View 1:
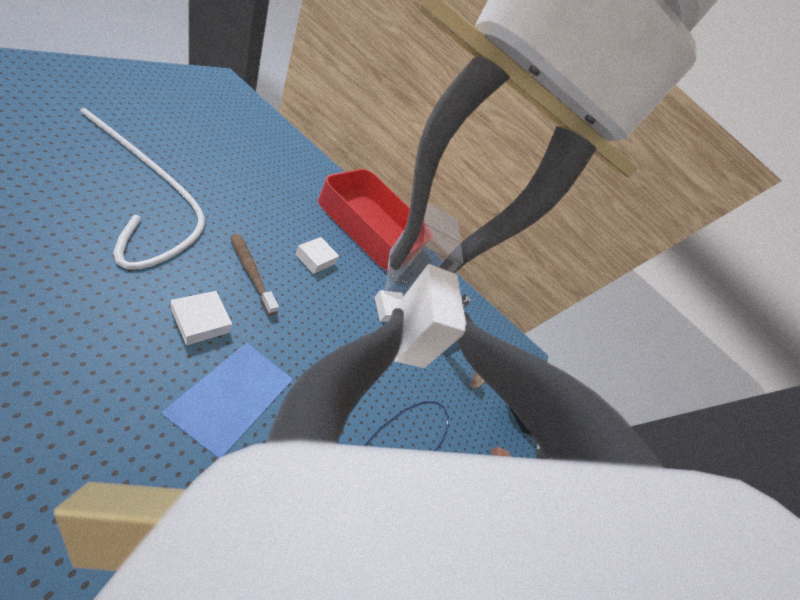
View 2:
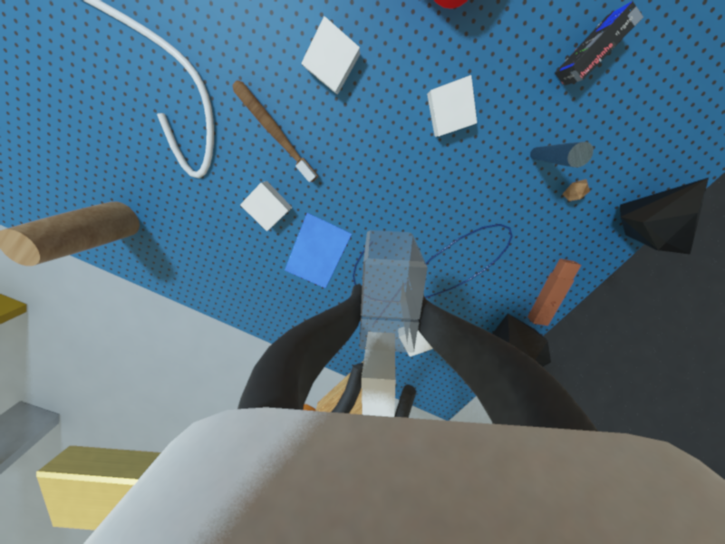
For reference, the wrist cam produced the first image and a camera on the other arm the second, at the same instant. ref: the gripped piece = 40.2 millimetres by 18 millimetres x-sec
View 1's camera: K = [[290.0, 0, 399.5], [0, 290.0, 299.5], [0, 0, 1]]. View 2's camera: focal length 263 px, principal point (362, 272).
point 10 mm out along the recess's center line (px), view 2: (383, 335)
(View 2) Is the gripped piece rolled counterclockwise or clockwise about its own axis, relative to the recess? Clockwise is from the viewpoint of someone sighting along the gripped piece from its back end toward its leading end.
counterclockwise
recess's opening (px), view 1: (421, 279)
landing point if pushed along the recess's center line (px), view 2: (382, 328)
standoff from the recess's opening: 17.6 mm
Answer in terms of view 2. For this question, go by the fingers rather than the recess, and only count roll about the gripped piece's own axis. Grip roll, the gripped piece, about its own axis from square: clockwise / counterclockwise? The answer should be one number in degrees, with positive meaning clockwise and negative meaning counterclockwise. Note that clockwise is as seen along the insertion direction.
25
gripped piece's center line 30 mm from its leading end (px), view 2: (379, 389)
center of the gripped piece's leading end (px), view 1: (424, 291)
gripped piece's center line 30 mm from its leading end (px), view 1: (427, 334)
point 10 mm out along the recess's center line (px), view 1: (421, 290)
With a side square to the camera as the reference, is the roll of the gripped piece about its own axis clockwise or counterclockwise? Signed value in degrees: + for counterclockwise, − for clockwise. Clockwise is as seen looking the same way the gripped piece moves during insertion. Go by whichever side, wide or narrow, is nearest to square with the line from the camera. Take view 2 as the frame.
2
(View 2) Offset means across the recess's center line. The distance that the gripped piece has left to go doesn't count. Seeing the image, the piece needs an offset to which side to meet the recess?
The right
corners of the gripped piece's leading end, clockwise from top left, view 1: (428, 263), (456, 274), (421, 314), (395, 307)
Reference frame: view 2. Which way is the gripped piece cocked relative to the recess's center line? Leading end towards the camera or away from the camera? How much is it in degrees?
0°
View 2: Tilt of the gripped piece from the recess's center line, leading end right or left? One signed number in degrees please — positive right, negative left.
-4
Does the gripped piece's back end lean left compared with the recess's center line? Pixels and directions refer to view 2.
no
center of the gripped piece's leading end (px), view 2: (380, 352)
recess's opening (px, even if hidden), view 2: (385, 322)
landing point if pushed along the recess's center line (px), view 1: (424, 271)
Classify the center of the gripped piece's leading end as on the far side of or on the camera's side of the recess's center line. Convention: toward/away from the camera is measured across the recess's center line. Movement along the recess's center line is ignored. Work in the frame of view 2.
camera's side
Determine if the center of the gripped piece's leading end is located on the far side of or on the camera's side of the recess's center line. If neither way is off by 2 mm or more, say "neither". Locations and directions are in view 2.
camera's side
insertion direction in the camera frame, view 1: [0.06, -0.74, 0.67]
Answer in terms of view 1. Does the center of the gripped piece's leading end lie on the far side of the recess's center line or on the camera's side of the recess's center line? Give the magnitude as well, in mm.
camera's side, 6.8 mm
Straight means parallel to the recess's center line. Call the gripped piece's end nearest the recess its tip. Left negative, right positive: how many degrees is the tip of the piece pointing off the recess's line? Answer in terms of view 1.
-3°
